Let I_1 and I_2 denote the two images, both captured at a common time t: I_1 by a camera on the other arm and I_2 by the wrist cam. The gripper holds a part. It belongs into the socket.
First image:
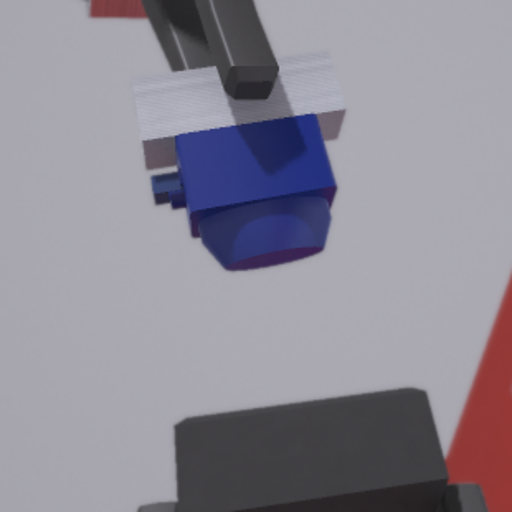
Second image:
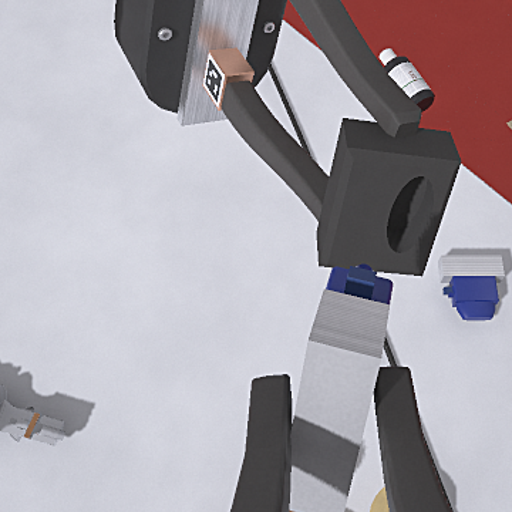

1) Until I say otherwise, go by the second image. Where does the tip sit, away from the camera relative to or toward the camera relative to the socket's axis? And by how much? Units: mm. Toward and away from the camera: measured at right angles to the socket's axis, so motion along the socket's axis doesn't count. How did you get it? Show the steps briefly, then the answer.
The second image: tip at [357, 298], socket at [410, 215]
The first image: tip at [275, 258], socket at [285, 450]
Let g be the gap along the axis, d the offset away from the second image's camera, and s the offset to the right in the second image
s ≈ -16.0 mm
In the second image it looks 15.1 mm out along the axis: 0.65 g + 0.76 d + 0.05 s = 15.1
In the first image it looks 33.3 mm out along the axis: 0.92 g - 0.16 d - 0.35 s = 33.3
Solving: g = 29.4 mm, d = -4.2 mm
=> Toward, 4.2 mm
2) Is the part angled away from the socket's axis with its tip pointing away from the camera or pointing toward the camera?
Away
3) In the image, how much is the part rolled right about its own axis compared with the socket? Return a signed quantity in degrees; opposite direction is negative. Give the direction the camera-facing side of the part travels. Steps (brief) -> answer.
Across its tip, its midline runs from [341, 294] to [374, 302]
Matched to the socket, that would run from [341, 294] to [374, 303]
So it's rolled about 2° left
=> -2
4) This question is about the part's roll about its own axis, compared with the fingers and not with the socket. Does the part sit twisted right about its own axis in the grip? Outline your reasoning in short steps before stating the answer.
Across its tip, its midline runs from [341, 294] to [374, 302]
Square in the fingers, that would run from [341, 297] to [375, 299]
So it's rolled about 13° right
=> Yes
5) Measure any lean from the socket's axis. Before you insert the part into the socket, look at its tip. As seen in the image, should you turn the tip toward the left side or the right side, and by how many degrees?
The left side, 12 degrees
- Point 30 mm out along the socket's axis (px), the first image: [265, 305]
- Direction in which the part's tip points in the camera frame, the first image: [0.25, 0.88, -0.41]
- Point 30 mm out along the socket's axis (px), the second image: [431, 301]
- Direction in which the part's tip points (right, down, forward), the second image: [0.17, -0.37, 0.92]
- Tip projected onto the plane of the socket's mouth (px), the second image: [347, 214]
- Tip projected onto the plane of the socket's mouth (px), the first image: [297, 407]
